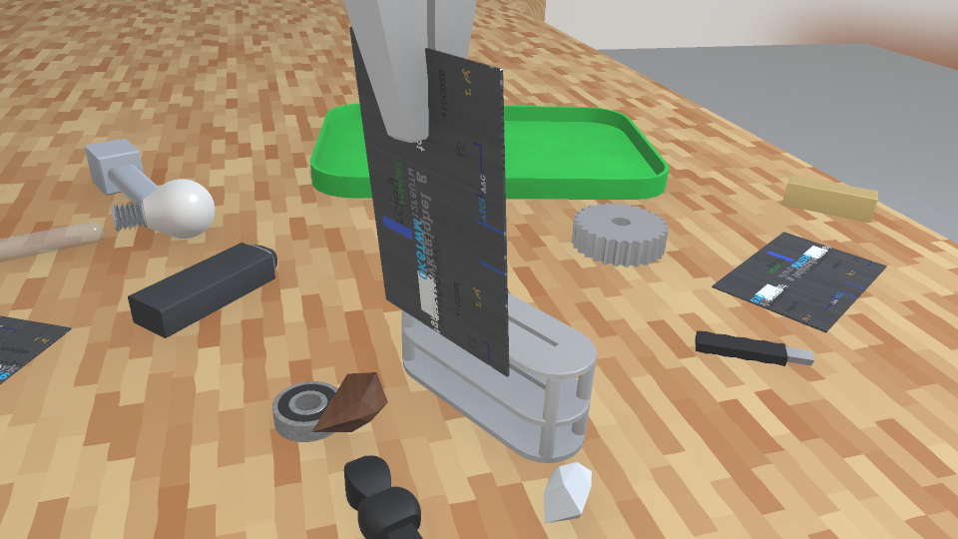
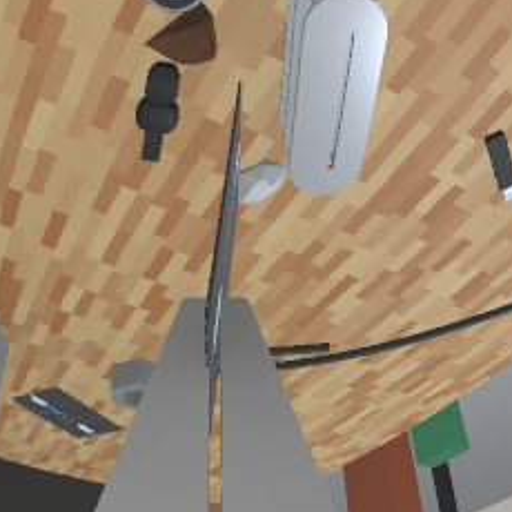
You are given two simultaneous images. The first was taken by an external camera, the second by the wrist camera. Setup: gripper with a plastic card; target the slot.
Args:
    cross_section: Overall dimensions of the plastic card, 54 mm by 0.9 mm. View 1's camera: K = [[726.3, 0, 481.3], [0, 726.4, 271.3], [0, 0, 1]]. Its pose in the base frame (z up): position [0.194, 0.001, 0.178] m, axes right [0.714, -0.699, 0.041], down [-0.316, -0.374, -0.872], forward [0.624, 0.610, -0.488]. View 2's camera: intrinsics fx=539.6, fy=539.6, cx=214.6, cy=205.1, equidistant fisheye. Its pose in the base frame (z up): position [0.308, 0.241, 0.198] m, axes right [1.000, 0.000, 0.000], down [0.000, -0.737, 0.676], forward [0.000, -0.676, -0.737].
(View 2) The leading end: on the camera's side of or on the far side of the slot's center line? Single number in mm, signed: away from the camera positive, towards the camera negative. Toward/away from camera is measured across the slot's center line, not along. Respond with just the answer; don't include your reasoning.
+2.8
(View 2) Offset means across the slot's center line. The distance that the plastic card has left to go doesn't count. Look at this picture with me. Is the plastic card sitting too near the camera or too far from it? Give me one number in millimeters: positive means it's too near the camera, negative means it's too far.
-2.8 mm
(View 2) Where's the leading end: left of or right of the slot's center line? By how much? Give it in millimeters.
left, 36.9 mm
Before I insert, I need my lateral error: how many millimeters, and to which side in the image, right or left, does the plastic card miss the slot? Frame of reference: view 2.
36.9 mm, left
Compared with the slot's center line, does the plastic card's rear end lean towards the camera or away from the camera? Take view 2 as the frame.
towards
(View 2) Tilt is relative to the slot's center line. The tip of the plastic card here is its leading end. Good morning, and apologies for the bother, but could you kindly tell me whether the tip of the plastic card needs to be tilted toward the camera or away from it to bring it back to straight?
Toward
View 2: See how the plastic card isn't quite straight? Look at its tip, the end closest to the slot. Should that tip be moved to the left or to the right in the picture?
Left
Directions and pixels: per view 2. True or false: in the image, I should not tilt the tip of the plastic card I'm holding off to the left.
False
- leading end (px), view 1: (443, 335)
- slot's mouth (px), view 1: (496, 310)
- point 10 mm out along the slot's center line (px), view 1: (497, 285)
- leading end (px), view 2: (238, 151)
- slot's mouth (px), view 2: (340, 105)
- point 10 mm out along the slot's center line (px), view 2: (346, 121)
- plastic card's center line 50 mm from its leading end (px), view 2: (223, 265)
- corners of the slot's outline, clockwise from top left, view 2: (348, 32), (354, 32), (333, 168), (327, 168)
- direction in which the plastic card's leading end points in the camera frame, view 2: [0.11, -0.67, 0.73]
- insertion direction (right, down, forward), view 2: [0.00, -0.68, 0.74]
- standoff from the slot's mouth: 11.4 mm
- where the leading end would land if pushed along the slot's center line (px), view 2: (237, 132)
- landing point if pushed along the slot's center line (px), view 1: (442, 366)
